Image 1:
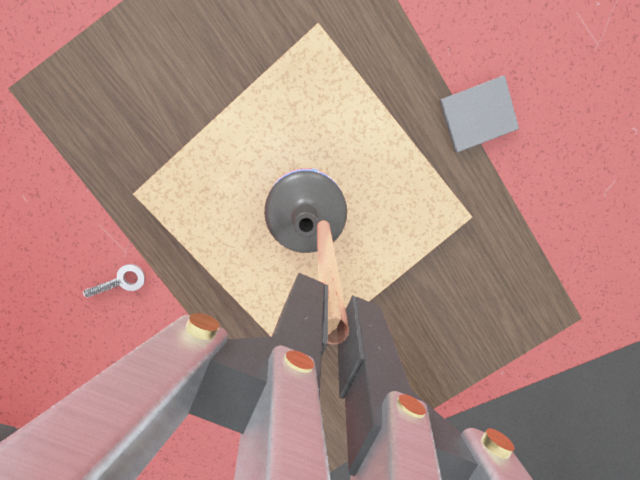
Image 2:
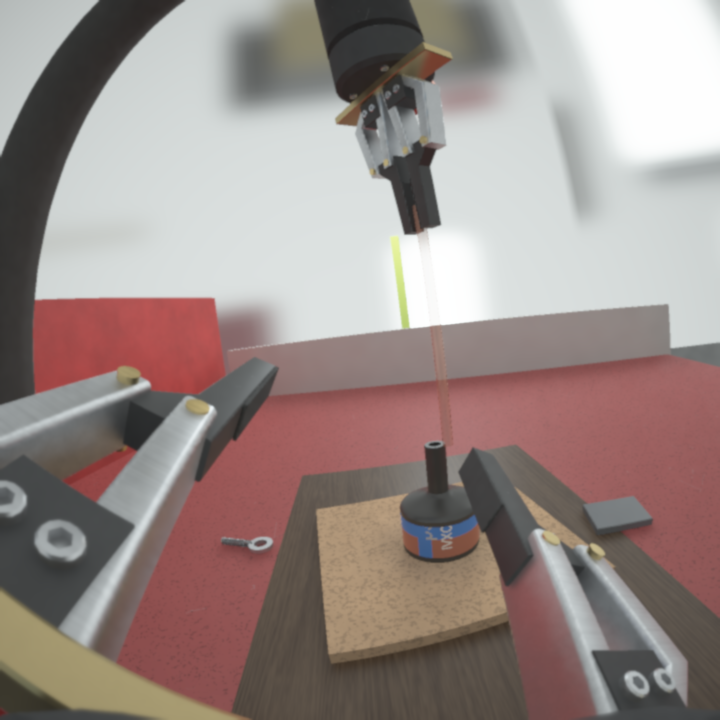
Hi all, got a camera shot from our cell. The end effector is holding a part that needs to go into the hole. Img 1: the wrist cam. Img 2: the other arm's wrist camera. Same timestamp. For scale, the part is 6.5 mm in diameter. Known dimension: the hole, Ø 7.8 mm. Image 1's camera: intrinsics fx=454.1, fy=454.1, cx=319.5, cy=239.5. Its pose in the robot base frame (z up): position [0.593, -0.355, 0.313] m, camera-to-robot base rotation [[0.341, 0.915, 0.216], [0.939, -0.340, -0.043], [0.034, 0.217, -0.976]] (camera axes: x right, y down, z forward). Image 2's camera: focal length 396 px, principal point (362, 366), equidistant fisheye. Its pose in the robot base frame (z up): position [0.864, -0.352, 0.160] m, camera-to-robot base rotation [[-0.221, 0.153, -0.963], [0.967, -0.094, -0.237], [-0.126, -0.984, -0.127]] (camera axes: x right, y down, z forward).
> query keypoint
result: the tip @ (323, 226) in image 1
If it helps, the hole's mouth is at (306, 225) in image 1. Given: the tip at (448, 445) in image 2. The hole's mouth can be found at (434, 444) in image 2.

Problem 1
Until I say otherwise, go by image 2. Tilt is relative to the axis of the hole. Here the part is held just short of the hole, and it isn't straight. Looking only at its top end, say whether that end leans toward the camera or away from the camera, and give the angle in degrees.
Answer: Away from the camera, 2°

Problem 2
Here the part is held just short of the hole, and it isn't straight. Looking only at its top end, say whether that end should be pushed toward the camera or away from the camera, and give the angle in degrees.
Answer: Toward the camera, 2°

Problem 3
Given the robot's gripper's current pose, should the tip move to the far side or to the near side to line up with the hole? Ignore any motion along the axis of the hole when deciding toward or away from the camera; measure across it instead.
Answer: far side

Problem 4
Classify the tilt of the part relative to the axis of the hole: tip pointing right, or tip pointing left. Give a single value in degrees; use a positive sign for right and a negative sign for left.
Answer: 1

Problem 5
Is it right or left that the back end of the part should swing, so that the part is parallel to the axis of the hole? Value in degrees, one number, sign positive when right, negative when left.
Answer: 1

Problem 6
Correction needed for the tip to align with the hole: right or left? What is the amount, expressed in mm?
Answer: left, 7.9 mm

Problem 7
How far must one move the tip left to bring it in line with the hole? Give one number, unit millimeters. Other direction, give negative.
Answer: 7.9
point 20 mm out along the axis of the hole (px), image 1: (306, 232)
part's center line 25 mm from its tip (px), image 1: (324, 235)
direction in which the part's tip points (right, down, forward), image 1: [-0.01, -0.19, 0.98]
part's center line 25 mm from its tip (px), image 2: (444, 404)
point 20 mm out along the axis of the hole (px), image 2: (432, 412)
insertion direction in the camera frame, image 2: [0.13, 0.98, 0.13]
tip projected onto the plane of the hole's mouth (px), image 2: (448, 445)
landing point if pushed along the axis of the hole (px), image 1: (323, 226)
